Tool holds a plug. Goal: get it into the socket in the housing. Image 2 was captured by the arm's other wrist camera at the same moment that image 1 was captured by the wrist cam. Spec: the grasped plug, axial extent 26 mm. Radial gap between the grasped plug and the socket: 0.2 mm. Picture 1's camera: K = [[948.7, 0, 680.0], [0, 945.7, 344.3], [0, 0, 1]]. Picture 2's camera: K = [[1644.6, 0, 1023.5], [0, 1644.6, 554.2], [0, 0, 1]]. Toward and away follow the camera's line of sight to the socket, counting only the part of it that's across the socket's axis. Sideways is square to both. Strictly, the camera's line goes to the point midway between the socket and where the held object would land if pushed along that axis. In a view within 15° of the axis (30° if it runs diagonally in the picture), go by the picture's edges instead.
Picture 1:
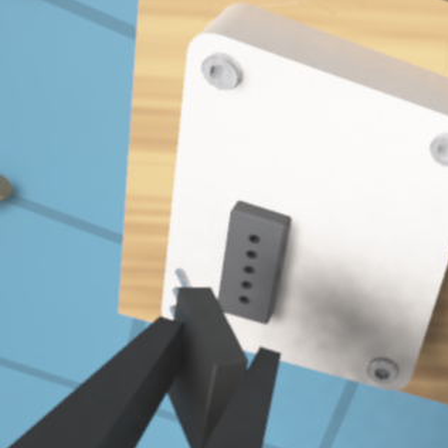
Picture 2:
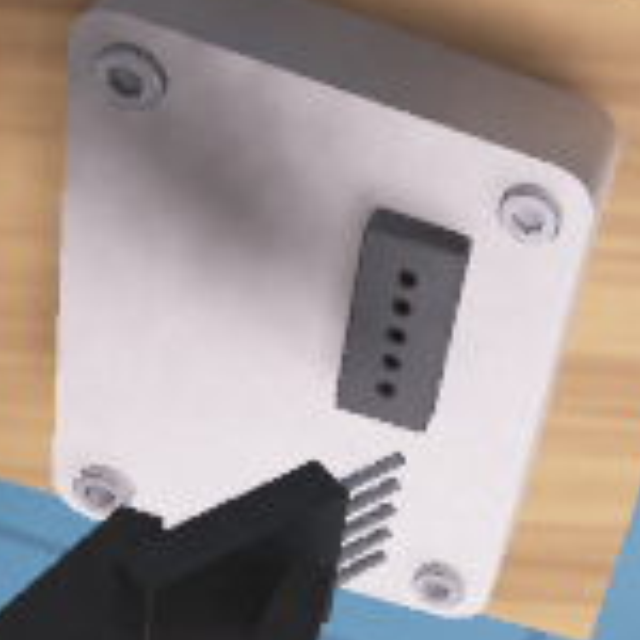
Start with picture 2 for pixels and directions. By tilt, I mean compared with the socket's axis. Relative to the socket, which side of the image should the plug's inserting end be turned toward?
Left
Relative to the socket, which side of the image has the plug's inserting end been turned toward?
Right
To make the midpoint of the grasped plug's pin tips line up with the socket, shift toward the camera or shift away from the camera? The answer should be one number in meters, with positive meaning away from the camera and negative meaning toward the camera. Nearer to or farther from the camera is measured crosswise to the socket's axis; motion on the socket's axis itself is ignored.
-0.0030
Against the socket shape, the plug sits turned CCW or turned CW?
CW
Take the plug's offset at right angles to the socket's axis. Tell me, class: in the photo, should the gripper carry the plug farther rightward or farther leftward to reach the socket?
It should carry it farther leftward.
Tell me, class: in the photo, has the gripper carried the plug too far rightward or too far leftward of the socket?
It has carried it too far rightward.
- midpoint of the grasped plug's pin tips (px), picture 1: (173, 308)
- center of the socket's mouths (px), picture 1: (249, 270)
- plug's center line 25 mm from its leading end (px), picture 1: (220, 409)
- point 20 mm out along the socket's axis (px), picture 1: (207, 339)
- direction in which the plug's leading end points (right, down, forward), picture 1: [-0.57, -0.61, 0.56]
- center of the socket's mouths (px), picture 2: (395, 336)
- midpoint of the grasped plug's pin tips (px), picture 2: (391, 507)
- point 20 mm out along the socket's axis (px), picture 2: (330, 461)
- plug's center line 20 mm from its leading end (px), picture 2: (193, 609)
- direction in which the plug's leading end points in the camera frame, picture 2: [0.55, -0.45, 0.70]
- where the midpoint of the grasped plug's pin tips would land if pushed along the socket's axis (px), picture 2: (447, 385)
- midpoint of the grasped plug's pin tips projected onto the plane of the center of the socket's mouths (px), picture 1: (218, 242)
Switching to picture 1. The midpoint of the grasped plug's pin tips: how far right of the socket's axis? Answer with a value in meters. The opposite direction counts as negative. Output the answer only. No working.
-0.0066
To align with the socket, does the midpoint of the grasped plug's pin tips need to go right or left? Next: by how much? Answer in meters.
right, 0.0066 m
